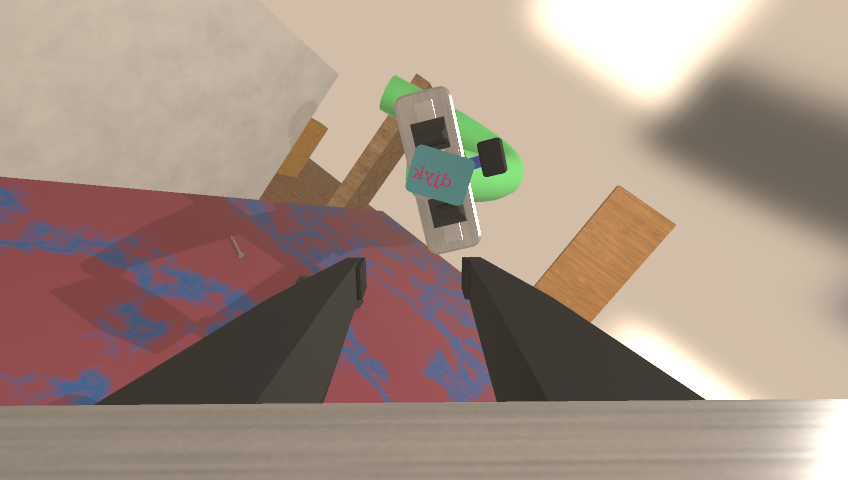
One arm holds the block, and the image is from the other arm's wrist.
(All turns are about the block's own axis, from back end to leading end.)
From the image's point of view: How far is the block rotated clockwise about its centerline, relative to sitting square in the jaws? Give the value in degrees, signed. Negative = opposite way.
30
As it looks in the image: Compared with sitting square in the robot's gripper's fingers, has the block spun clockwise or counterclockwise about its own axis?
clockwise
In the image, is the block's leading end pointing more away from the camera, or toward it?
toward
